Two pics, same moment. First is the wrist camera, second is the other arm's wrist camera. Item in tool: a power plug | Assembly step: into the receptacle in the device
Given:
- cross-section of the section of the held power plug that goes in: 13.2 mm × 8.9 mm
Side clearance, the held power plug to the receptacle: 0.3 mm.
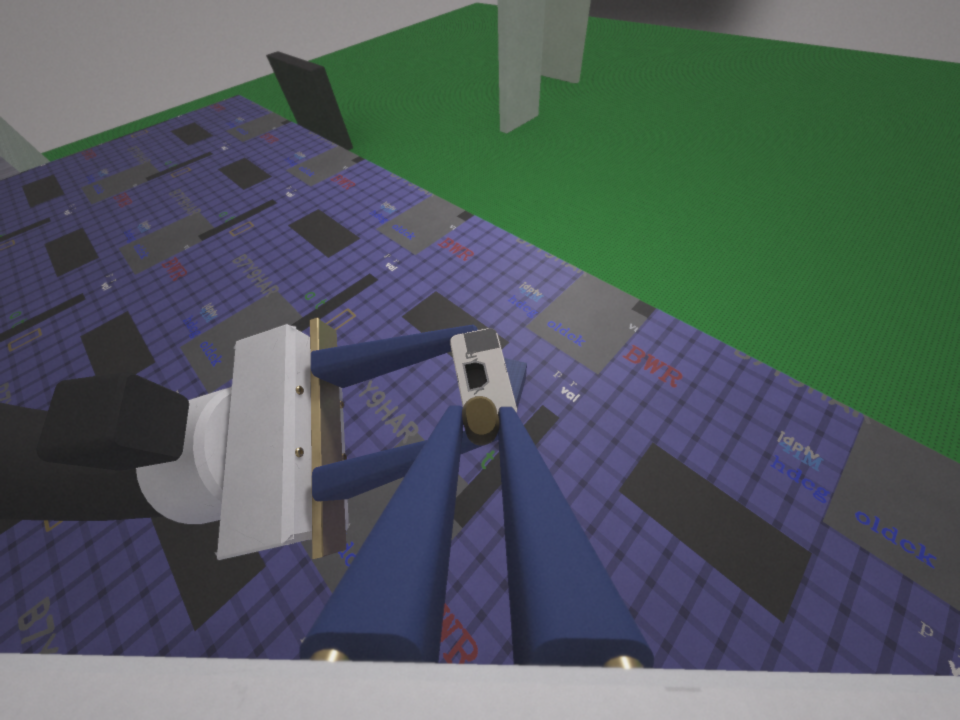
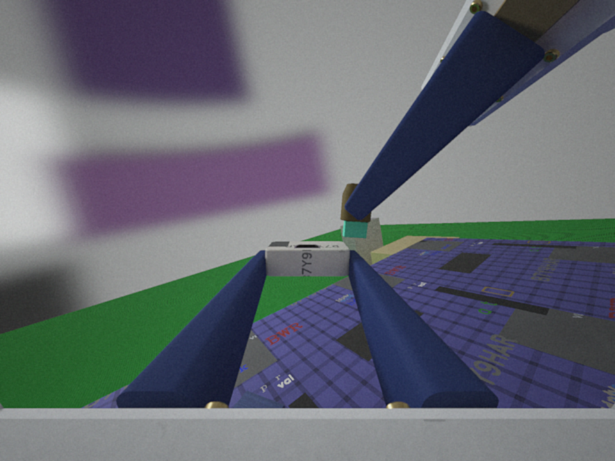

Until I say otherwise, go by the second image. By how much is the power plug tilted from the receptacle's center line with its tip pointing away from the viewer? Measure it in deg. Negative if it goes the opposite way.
-2

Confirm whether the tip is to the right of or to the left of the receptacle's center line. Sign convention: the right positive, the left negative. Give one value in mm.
28.4

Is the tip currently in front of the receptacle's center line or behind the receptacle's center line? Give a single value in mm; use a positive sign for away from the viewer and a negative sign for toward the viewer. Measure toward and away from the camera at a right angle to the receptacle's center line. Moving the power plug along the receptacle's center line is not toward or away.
-0.3

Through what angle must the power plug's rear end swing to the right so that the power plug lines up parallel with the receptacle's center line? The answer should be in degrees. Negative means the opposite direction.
-4
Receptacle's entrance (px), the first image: (476, 374)
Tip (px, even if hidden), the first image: (480, 427)
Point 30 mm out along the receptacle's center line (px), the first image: (472, 350)
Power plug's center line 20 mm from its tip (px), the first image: (480, 420)
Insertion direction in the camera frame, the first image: [0.05, 0.38, 0.92]
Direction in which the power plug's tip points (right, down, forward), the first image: [0.00, 0.33, 0.94]
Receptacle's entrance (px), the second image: (307, 246)
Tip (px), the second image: (353, 236)
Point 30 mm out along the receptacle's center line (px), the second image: (307, 198)
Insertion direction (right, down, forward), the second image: [0.00, 0.99, 0.14]
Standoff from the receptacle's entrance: 6.6 mm
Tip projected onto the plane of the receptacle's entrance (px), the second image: (353, 247)
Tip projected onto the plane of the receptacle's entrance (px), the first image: (481, 430)
